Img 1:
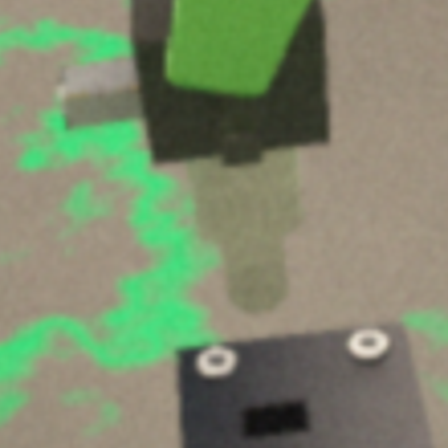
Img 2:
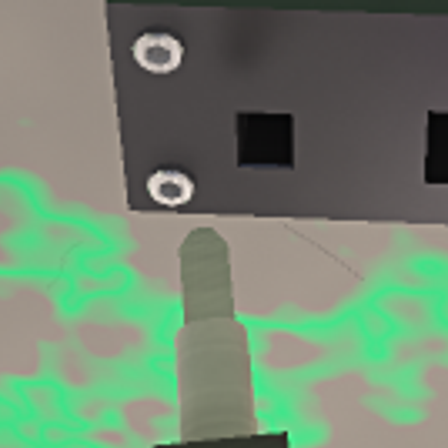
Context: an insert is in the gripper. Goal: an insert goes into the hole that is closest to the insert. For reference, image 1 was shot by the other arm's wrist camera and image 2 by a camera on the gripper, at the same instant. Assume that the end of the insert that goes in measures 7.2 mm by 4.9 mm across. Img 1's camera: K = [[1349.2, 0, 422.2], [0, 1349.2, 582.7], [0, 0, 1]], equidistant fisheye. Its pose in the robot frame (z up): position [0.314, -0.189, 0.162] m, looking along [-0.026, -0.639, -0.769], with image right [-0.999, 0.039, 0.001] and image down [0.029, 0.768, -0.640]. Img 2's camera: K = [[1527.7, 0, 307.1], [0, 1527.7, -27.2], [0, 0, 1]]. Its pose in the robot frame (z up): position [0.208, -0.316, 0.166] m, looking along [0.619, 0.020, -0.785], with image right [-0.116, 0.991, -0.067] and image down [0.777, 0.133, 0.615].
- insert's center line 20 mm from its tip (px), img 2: (215, 397)
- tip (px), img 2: (202, 237)
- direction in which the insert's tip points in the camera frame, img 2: [-0.12, -0.62, 0.77]
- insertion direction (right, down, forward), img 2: [0.07, -0.62, 0.79]
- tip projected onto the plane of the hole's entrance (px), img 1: (268, 391)
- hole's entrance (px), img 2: (265, 141)
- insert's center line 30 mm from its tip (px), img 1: (238, 124)

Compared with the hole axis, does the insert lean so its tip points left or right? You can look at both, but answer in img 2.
left

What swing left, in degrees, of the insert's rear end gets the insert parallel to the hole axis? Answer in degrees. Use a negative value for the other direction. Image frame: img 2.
10

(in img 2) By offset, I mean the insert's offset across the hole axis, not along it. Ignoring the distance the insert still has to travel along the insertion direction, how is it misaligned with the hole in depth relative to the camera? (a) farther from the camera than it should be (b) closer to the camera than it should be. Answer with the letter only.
a

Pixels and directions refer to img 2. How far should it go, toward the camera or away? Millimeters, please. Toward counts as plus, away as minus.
+1.2 mm
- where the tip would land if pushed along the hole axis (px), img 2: (217, 142)

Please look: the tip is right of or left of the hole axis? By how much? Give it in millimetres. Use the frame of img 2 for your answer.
left, 5.2 mm

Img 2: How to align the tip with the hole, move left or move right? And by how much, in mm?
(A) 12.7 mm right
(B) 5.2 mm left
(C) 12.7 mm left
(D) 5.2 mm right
D
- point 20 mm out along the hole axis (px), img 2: (247, 279)
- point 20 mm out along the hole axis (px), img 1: (262, 295)
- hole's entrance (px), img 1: (275, 418)
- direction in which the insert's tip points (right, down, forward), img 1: [-0.02, 0.49, 0.87]
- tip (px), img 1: (259, 306)
